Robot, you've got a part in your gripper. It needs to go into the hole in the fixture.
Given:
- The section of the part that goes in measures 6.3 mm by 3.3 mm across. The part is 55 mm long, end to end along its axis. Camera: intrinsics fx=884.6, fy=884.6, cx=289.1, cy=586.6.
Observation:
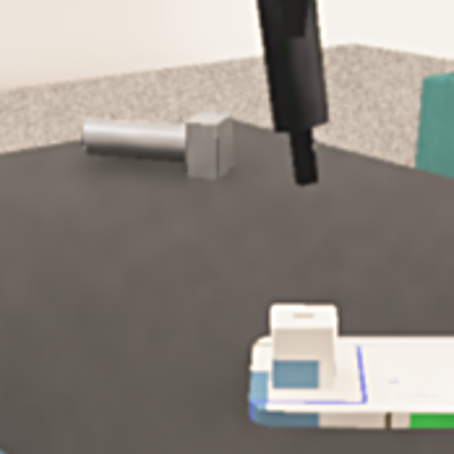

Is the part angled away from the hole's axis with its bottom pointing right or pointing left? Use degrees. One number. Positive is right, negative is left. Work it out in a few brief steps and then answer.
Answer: Bottom at (308, 183)
20 mm back along its center line: (297, 95)
If it were straight, that would be at (309, 93)
The difference has a component of 12.1 px left
At about 4.23 px/mm, that's 12.1 / 4.23 = 2.9 mm
Its top leans asin(2.9 / 20) = 8° that way, so its bottom points right
Answer: 8
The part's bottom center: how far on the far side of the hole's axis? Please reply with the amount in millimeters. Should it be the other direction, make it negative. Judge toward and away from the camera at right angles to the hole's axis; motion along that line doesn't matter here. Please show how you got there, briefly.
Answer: Bottom at (308, 183), hole at (303, 315)
Gap along the axis ≈ 36.6 mm
Pushed straight in, it lands at (306, 323)
Its miss has a component of 8.0 px toward the camera
Scale that way ≈ 1.41 px/mm
Offset = 8.0 / 1.41 = 5.7 mm
Answer: -5.7
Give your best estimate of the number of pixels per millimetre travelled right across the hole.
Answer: 3.5
